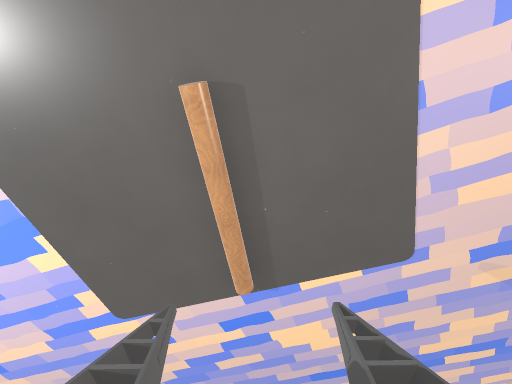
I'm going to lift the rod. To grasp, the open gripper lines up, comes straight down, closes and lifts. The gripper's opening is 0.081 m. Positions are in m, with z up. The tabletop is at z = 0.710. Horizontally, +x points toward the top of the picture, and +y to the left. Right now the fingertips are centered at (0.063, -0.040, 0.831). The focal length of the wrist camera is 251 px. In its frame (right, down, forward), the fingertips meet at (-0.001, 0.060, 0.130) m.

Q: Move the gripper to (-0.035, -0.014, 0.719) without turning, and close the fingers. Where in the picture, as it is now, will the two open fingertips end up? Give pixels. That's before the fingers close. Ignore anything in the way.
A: (193, 275) and (267, 274)

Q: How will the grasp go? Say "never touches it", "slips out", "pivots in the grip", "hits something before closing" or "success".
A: success
